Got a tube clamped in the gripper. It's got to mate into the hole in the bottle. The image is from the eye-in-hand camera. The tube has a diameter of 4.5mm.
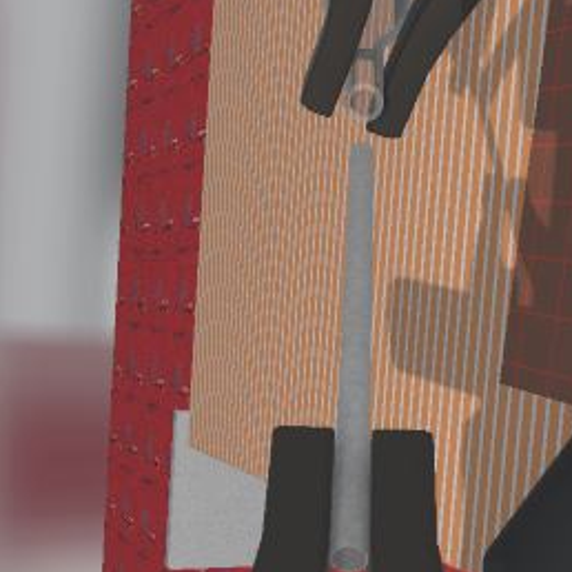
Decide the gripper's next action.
It's lined up and straight, so push it straight in.

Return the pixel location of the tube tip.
(362, 152)

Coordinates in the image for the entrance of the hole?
(363, 102)

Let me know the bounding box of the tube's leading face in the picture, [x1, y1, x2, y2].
[350, 141, 373, 163]

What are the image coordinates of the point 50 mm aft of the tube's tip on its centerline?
(357, 293)

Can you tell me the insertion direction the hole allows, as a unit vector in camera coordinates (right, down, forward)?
[0.02, -0.63, 0.78]

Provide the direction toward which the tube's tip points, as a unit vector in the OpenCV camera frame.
[0.02, -0.63, 0.78]

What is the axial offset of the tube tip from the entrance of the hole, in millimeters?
24 mm

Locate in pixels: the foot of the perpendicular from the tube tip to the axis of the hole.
(362, 152)

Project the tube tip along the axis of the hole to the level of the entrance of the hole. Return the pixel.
(363, 102)
